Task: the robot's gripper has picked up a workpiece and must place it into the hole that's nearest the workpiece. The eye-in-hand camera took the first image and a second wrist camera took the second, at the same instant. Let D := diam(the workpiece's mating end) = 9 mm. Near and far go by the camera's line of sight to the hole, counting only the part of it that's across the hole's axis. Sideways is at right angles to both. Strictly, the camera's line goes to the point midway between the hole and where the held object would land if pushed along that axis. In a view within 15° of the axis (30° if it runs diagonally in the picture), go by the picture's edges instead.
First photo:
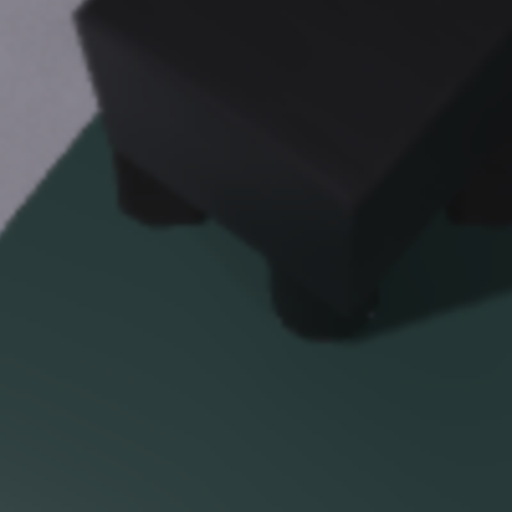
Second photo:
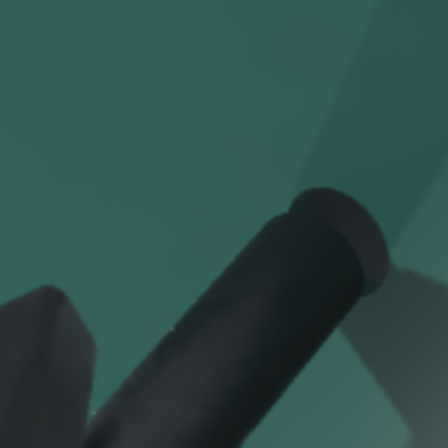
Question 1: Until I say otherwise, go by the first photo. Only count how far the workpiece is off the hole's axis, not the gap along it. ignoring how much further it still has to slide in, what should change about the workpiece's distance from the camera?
make it farther
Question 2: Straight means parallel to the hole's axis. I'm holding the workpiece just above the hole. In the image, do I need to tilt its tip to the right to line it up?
Yes
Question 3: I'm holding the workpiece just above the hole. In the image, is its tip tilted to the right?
No
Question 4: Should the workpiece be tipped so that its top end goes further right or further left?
left
